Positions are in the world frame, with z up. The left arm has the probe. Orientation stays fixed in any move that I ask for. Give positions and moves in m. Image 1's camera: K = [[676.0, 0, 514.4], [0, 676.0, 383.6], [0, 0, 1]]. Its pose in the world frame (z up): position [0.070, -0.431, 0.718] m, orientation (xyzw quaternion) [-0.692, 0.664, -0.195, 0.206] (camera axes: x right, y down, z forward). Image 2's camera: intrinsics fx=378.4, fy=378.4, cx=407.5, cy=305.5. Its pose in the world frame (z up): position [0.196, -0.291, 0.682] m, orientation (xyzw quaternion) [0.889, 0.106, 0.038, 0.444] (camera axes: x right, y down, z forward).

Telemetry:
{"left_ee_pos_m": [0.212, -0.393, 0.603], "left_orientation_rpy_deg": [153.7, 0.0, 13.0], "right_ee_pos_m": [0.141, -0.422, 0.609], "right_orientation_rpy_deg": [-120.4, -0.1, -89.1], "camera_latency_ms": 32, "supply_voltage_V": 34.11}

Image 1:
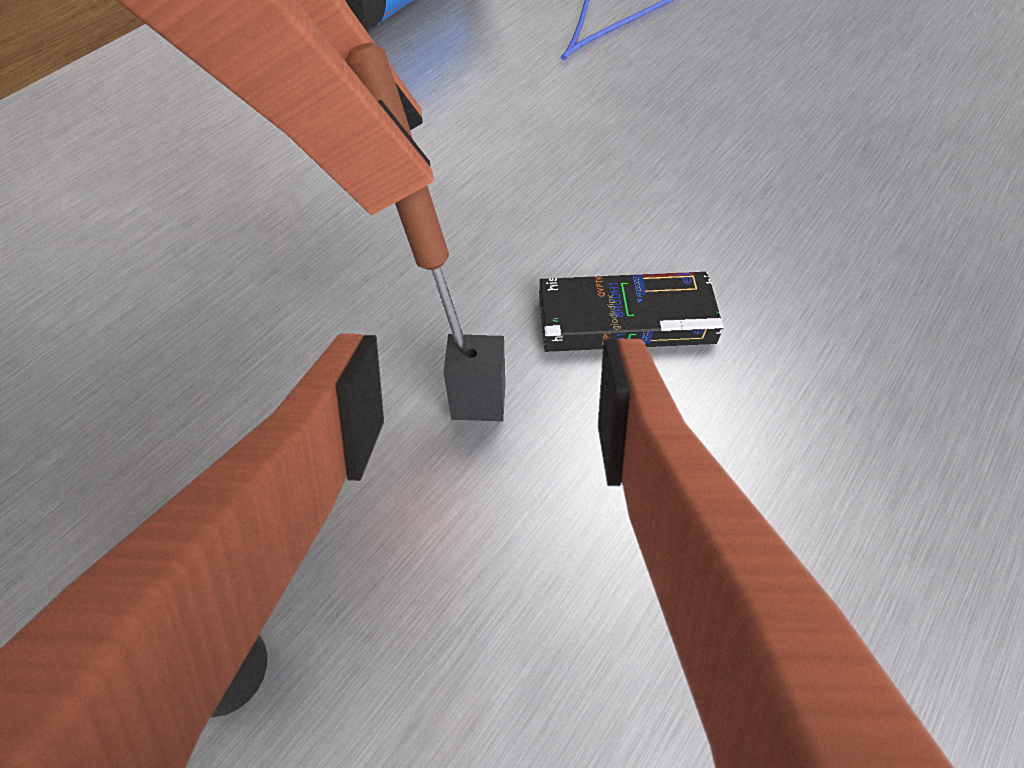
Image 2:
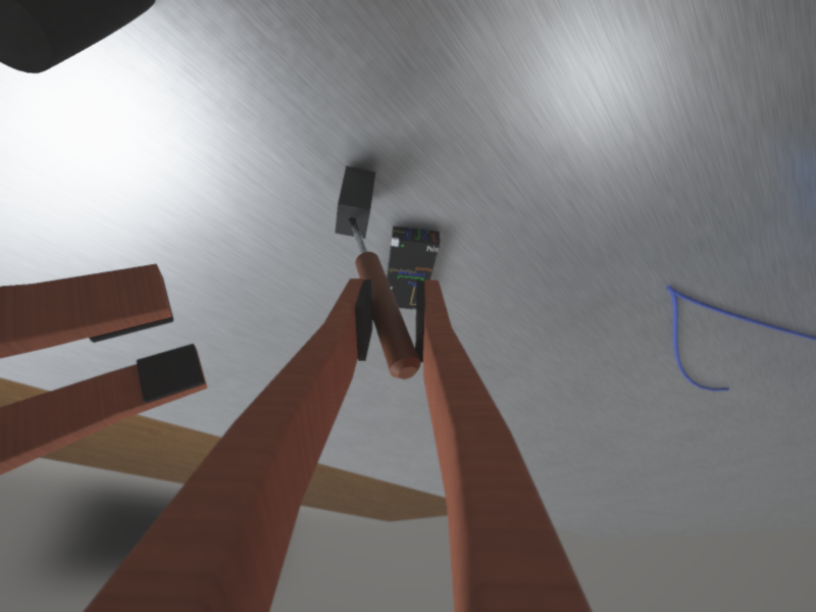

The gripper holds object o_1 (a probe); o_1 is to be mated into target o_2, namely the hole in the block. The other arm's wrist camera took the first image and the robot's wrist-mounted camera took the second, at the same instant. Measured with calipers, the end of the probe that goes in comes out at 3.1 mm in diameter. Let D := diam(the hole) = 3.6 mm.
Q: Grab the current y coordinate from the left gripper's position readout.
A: -0.393
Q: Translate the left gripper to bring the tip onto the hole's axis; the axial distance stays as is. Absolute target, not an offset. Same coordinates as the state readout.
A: [0.213, -0.395, 0.603]
